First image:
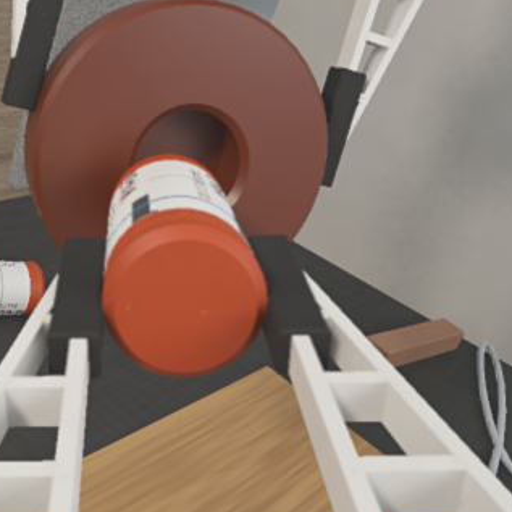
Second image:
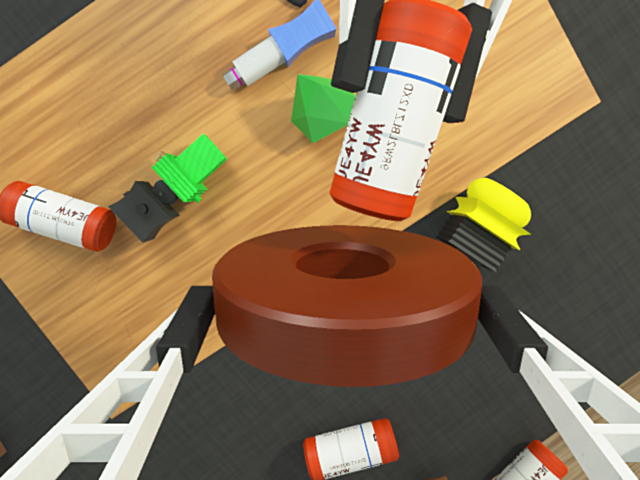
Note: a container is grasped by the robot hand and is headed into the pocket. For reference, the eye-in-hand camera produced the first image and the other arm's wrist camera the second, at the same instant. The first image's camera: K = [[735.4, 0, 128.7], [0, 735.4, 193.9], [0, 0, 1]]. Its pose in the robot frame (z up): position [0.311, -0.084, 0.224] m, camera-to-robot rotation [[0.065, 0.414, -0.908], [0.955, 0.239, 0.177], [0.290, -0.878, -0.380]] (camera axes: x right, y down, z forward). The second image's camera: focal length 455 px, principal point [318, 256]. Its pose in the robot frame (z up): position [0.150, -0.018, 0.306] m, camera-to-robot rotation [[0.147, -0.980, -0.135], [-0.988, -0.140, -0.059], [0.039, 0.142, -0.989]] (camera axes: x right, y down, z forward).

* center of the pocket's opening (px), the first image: [190, 167]
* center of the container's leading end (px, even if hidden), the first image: [167, 208]
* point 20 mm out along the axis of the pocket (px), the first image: [219, 185]
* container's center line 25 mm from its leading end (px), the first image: [173, 239]
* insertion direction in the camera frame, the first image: [-0.27, -0.25, 0.93]
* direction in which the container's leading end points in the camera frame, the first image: [0.00, -0.25, 0.97]
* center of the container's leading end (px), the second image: [368, 209]
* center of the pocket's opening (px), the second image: [342, 258]
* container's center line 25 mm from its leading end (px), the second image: [390, 134]
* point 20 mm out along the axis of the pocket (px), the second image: [343, 197]
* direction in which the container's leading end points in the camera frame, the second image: [-0.26, 0.93, 0.27]
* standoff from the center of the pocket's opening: 13.8 mm
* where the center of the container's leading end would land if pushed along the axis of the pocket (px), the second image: [366, 248]
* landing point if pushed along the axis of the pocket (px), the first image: [150, 194]

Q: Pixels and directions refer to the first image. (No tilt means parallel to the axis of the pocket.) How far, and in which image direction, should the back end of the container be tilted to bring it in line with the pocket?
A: 15° to the right

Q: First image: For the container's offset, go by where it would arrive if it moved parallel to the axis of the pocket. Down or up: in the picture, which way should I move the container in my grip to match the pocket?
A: up

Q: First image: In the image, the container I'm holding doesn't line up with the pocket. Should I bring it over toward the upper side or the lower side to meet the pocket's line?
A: upper

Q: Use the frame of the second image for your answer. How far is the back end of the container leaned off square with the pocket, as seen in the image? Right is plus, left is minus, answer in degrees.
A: 15°

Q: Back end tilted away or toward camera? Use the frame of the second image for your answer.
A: away

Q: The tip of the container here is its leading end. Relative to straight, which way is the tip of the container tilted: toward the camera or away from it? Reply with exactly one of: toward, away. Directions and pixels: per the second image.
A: toward
